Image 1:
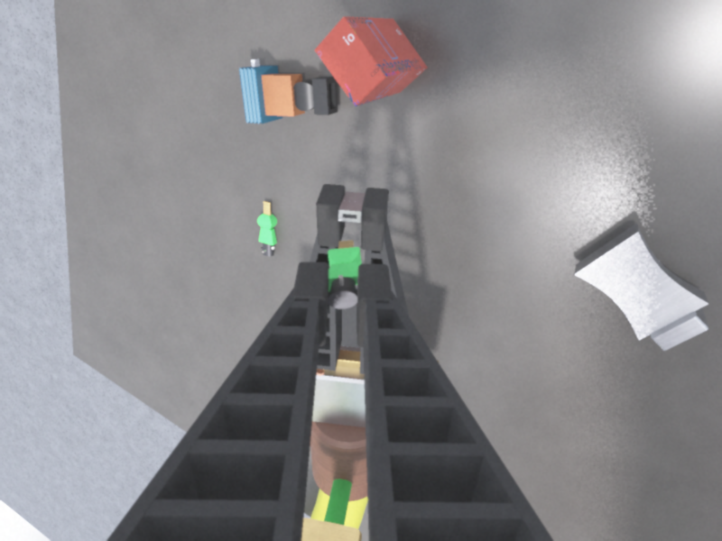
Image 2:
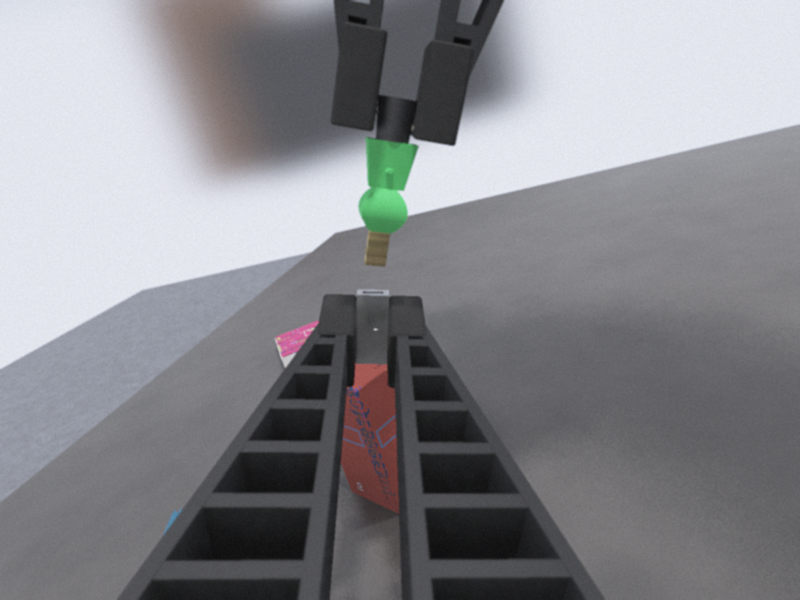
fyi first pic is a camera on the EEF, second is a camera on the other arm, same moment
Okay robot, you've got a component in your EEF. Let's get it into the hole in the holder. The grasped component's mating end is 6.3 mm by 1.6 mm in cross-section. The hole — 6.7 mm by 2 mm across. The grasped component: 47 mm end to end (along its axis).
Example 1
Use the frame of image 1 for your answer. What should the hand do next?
Tilt the component's rear end 6° left, pivoting on its leading end. Turn it 8° clockwise, as seen from its rear end. Shift the component 2.3 mm left and 7.2 mm towards the camera. Then slide it straight in.

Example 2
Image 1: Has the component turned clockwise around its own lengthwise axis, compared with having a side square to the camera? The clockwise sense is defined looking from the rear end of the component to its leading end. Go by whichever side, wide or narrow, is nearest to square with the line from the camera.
No
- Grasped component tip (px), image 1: [346, 242]
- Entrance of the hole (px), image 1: [349, 216]
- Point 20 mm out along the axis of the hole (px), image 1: [343, 234]
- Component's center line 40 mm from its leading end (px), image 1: [343, 290]
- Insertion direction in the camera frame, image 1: [0.11, -0.49, 0.86]
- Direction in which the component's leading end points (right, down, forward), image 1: [0.00, -0.50, 0.87]
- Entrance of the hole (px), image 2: [373, 292]
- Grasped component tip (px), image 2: [374, 265]
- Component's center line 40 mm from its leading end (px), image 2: [394, 124]
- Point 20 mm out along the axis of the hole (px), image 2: [374, 230]
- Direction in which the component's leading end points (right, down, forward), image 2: [-0.15, 0.93, 0.34]
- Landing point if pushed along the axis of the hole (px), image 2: [373, 300]
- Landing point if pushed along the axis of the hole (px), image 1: [349, 231]

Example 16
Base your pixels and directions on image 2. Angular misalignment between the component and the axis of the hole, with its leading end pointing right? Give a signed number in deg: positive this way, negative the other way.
-6

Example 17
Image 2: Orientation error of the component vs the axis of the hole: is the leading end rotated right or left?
Left
